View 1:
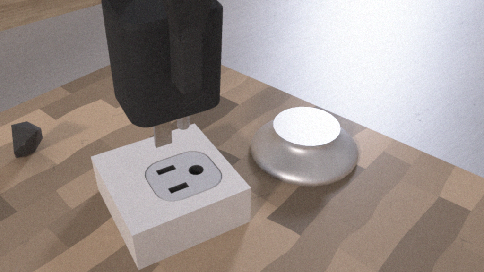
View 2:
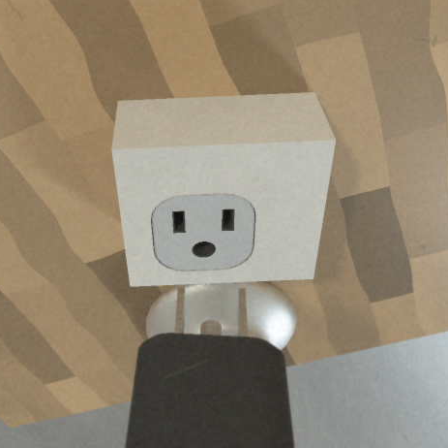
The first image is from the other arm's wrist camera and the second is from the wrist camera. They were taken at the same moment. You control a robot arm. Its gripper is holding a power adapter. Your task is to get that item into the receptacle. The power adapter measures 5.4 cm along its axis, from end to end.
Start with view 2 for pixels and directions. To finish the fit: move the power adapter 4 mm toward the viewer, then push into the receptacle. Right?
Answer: No. That move goes the wrong way. Swing the power adapter's back end 5° to the right, pivoting on its tip. Shift the power adapter 4 mm away from the viewer. Then guide it straight in.

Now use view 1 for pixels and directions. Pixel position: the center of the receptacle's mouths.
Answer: (183, 174)

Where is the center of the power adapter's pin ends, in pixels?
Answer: (169, 131)

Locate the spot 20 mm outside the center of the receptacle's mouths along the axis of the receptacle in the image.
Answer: (180, 136)

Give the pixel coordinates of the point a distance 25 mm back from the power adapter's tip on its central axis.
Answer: (166, 77)

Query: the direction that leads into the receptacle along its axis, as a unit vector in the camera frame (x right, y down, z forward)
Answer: [0.00, 0.80, 0.60]

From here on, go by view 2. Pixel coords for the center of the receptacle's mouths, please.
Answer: (203, 234)

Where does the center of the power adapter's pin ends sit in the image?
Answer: (211, 308)

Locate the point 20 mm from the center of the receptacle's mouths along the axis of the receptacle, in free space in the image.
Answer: (209, 303)

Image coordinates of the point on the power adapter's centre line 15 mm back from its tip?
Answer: (210, 379)

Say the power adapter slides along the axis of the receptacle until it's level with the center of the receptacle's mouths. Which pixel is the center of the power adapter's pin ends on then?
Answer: (203, 223)

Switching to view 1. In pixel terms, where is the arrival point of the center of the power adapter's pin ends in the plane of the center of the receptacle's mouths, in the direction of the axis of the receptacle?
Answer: (174, 177)

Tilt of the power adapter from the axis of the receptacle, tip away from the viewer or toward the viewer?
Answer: Away

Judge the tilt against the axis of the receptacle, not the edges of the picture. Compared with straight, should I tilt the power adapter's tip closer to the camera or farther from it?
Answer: Closer to the camera.
